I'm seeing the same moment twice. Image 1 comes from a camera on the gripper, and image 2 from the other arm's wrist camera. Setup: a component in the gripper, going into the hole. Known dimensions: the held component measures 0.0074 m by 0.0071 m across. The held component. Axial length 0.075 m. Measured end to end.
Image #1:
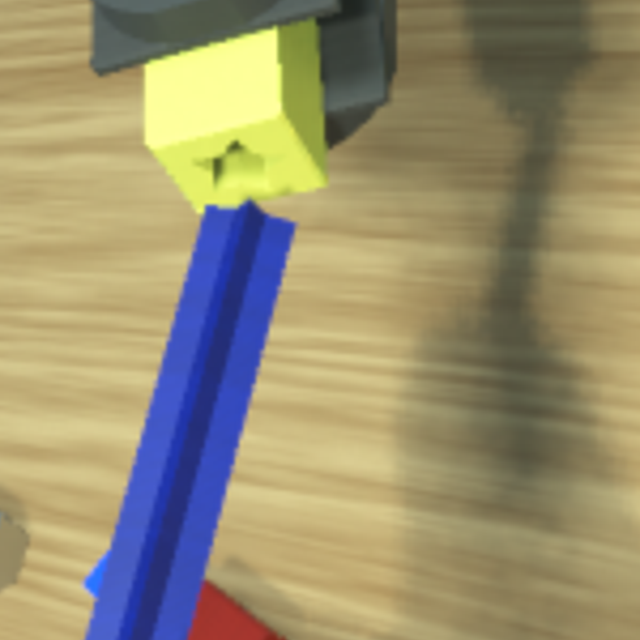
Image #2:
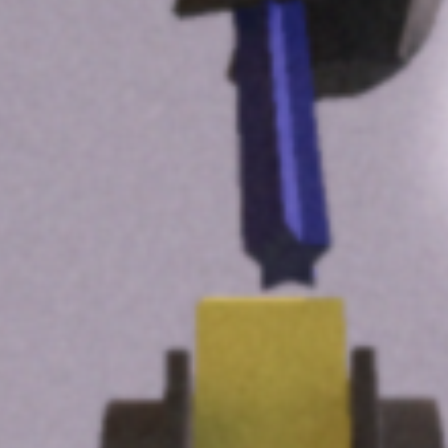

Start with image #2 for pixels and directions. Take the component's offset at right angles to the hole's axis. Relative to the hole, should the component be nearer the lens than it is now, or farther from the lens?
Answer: Farther

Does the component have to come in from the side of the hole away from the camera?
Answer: No

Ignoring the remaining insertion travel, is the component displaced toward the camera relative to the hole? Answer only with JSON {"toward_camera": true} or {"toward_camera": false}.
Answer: {"toward_camera": true}

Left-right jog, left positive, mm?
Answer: 1.5 mm

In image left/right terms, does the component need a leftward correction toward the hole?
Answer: Yes

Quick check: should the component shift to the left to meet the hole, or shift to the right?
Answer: It should shift to the left.

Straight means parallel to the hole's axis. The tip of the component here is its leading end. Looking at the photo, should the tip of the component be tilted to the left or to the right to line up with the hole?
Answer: To the left.

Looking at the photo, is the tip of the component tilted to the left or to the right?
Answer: To the right.

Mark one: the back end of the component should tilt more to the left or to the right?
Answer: right

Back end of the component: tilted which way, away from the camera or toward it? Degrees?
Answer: Away from the camera, 17°

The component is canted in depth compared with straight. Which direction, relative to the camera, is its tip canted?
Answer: Toward the camera
